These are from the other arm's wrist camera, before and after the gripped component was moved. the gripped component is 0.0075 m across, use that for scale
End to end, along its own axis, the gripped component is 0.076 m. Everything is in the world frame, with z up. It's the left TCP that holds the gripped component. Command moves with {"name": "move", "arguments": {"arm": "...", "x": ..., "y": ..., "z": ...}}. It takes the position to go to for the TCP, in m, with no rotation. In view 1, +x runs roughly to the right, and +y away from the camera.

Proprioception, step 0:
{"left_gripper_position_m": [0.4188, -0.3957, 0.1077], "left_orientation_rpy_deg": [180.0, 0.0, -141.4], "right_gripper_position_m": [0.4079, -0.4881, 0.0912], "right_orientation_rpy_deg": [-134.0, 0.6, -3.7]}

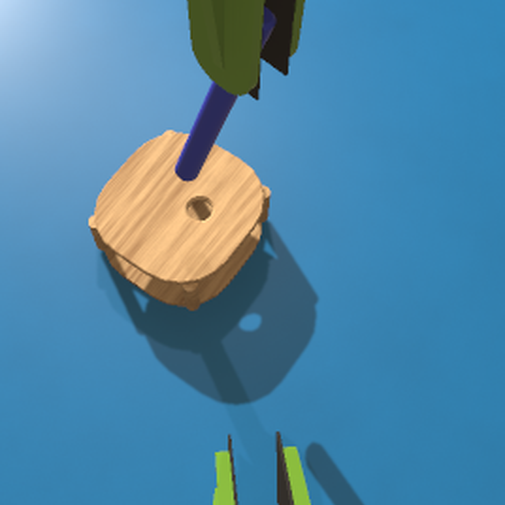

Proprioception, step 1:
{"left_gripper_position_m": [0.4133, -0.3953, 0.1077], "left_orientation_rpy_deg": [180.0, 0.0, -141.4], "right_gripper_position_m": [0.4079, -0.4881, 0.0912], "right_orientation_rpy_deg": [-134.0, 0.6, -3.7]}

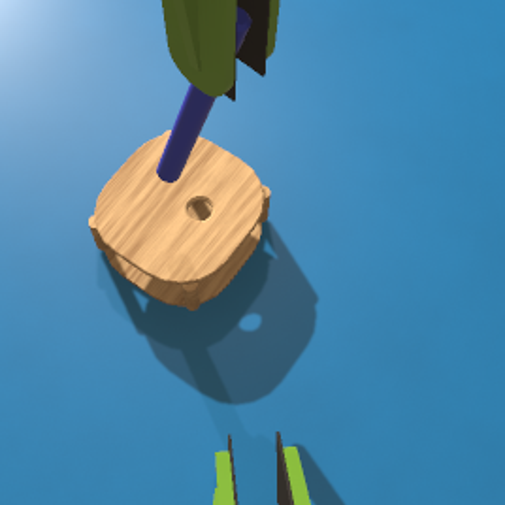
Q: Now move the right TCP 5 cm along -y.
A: {"name": "move", "arguments": {"arm": "right", "x": 0.4079, "y": -0.5381, "z": 0.0912}}
